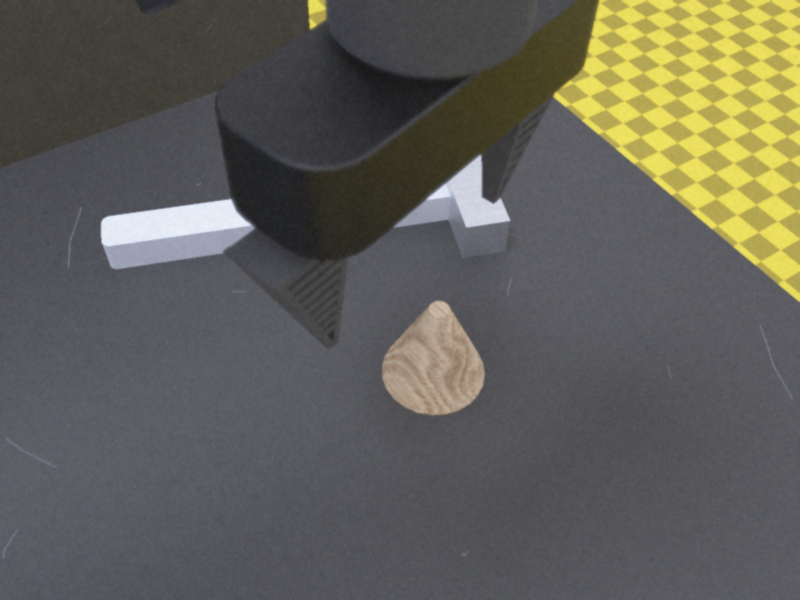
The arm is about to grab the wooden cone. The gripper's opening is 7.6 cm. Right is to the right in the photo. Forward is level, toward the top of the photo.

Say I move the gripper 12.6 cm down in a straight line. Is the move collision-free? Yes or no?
Yes
